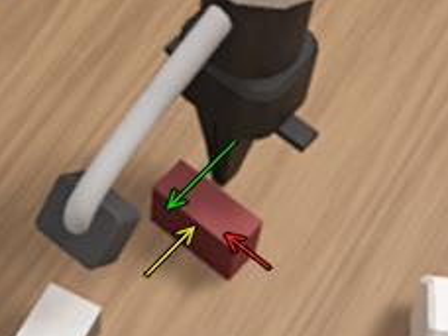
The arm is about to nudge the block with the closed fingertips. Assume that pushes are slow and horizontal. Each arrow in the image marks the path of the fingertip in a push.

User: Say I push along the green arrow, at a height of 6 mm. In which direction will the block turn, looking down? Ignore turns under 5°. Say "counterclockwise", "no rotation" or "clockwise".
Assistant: counterclockwise
